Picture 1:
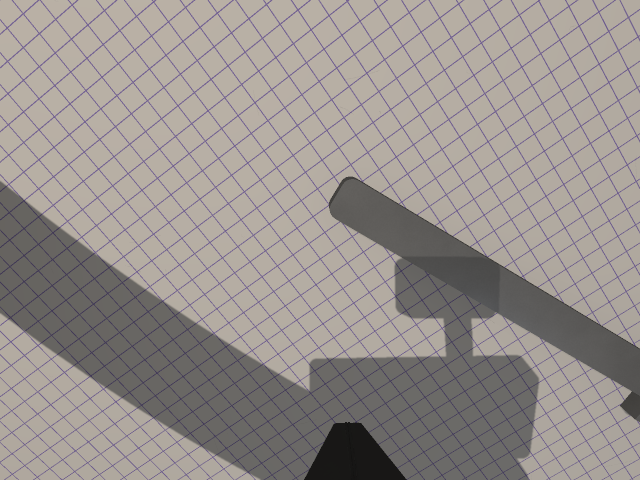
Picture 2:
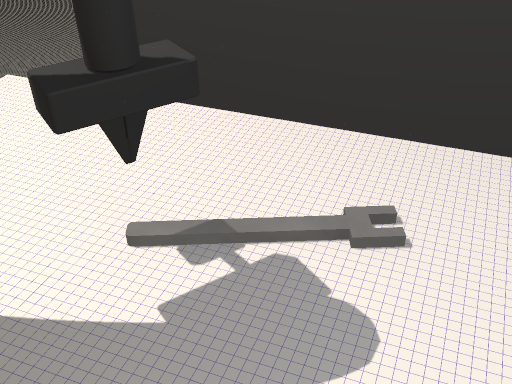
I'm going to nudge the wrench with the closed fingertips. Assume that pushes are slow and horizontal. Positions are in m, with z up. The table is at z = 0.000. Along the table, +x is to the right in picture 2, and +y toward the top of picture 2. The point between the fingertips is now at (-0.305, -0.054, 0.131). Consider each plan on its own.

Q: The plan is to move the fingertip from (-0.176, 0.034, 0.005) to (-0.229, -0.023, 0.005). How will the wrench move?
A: It slides, and turns counterclockwise by about 15° (seen from above).

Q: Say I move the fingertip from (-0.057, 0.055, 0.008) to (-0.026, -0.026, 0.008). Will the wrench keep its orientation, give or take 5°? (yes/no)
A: no

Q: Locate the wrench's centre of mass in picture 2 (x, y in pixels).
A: (276, 229)
